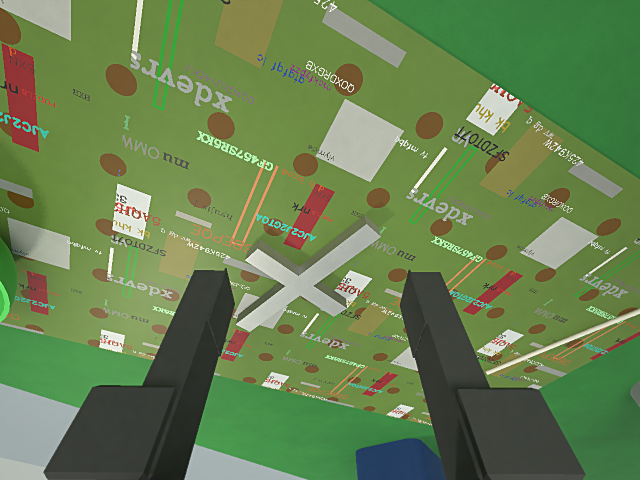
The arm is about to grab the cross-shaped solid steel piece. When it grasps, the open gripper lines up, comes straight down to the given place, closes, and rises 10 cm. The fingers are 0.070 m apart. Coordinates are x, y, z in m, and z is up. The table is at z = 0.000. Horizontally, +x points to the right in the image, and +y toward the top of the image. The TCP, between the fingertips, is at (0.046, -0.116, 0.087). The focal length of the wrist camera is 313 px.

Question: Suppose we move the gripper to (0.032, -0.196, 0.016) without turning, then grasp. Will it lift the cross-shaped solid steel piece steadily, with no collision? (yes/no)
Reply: no

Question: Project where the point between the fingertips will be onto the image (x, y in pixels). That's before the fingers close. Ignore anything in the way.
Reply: (299, 291)

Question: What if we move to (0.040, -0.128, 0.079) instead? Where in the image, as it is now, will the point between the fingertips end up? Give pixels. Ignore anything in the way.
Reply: (303, 294)

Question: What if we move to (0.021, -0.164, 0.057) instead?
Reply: (274, 307)

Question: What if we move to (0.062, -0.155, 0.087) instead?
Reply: (350, 343)

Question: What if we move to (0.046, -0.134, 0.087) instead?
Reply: (317, 316)
